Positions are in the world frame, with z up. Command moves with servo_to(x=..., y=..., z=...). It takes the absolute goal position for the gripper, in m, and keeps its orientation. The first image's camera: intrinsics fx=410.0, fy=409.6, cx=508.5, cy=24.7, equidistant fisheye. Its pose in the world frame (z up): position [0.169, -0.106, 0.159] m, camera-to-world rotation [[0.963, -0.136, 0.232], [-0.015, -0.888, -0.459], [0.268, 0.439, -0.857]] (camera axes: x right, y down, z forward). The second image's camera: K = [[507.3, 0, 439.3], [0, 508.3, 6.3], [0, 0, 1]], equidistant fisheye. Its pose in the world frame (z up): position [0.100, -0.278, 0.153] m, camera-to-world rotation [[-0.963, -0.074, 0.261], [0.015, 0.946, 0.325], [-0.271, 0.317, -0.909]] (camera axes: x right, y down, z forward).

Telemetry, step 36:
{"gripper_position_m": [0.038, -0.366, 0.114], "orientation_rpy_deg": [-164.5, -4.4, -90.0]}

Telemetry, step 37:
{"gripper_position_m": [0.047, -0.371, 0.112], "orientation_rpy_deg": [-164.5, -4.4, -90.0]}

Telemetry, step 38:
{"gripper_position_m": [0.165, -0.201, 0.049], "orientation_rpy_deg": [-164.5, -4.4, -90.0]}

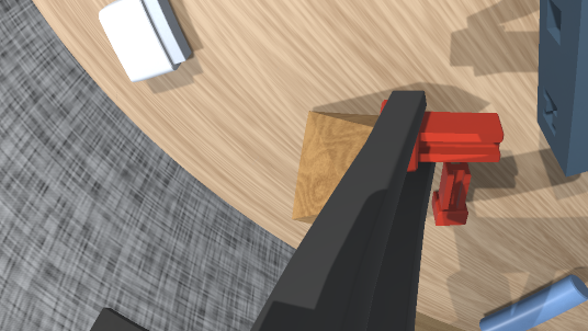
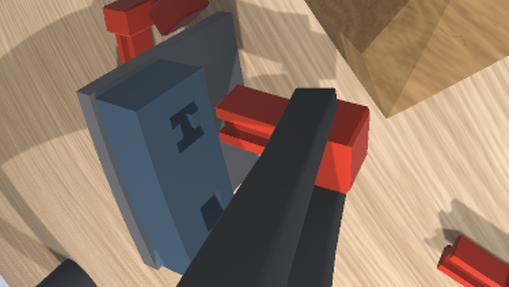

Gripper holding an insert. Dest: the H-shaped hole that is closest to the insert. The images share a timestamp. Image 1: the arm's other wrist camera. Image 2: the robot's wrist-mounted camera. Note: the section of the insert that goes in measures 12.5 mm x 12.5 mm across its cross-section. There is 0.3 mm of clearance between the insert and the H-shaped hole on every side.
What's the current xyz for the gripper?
[0.165, -0.201, 0.049]
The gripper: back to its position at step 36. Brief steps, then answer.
Now at [0.165, -0.201, 0.049]
Move by [-0.127, -0.165, 0.065]
x: 0.165 - 0.127 = 0.038
y: -0.201 - 0.165 = -0.366
z: 0.049 + 0.065 = 0.114
So: servo_to(x=0.038, y=-0.366, z=0.114)
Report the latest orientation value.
[-164.5, -4.4, -90.0]
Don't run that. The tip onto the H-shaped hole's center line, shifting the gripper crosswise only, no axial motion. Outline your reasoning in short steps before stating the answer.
Now at [0.165, -0.201, 0.049]
Move by [0.000, 0.008, 0.001]
x: 0.165 + 0.000 = 0.165
y: -0.201 + 0.008 = -0.193
z: 0.049 + 0.001 = 0.050
So: servo_to(x=0.165, y=-0.193, z=0.050)
